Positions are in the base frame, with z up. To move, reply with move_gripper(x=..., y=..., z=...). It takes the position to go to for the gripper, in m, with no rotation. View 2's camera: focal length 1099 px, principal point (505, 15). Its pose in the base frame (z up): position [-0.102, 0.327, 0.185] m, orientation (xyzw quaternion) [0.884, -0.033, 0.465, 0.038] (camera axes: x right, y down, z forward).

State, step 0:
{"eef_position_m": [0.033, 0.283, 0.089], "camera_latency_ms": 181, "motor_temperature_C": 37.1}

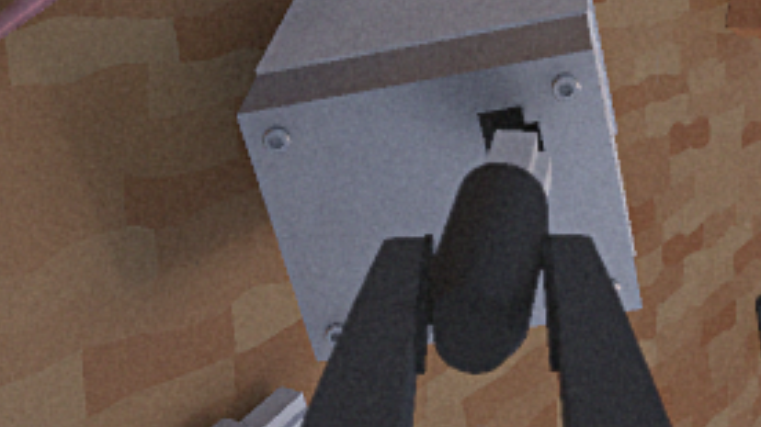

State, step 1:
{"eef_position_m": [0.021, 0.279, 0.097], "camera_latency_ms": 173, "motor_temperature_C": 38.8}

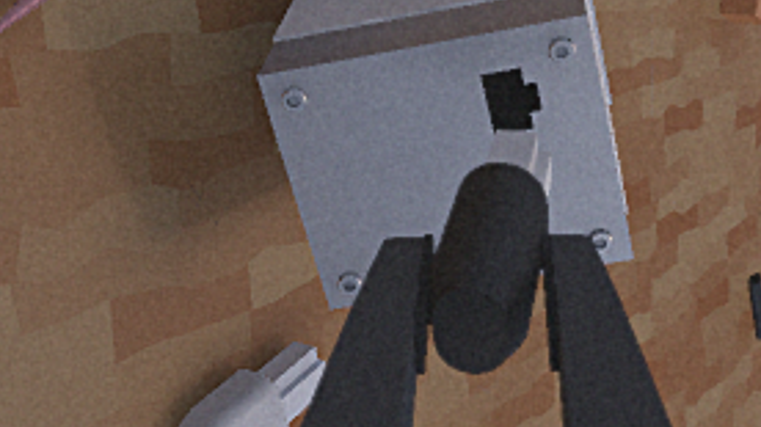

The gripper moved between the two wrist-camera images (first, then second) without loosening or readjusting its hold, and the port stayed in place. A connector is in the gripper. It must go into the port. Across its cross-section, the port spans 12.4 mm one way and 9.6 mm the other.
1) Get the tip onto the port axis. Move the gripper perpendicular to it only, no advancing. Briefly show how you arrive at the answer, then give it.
Now at [0.021, 0.279, 0.097]
Move by [-0.001, -0.001, -0.002]
x: 0.021 - 0.001 = 0.020
y: 0.279 - 0.001 = 0.278
z: 0.097 - 0.002 = 0.095
=> move_gripper(x=0.020, y=0.278, z=0.095)
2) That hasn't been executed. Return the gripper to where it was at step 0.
move_gripper(x=0.033, y=0.283, z=0.089)
